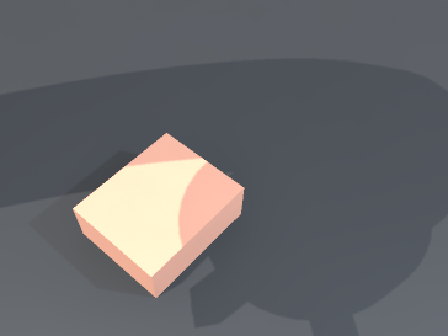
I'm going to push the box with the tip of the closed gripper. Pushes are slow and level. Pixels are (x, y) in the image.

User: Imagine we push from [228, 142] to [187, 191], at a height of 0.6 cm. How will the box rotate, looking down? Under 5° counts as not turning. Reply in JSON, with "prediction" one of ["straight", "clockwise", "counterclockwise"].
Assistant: {"prediction": "straight"}
